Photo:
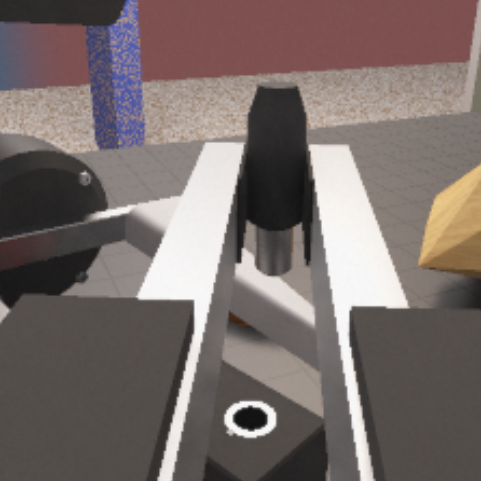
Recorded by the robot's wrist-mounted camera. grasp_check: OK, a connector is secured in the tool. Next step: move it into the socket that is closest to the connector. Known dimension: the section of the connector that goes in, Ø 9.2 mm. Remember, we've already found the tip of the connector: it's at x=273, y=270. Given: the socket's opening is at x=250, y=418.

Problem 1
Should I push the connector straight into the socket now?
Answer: No. Shift the connector 5 mm to the left and 3 mm nearer to the camera. Then push it straight in.
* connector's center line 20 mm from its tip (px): x=275, y=194
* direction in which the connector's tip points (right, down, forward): [-0.01, 0.92, 0.39]
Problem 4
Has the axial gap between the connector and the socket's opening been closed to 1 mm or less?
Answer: no
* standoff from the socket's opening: 43 mm
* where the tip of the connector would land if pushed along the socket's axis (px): x=269, y=411
